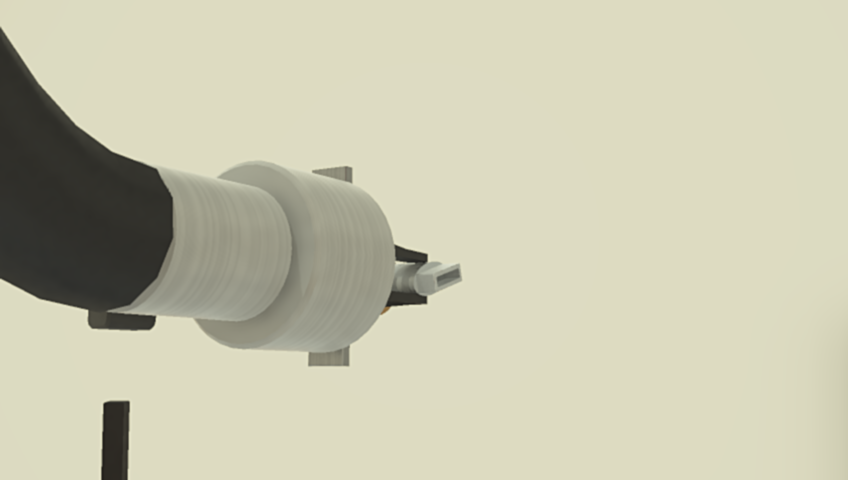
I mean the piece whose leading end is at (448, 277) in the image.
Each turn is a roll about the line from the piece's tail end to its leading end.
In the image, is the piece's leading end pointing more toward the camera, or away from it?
Toward
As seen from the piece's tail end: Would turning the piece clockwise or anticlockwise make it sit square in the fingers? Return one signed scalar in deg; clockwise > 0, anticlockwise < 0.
-16
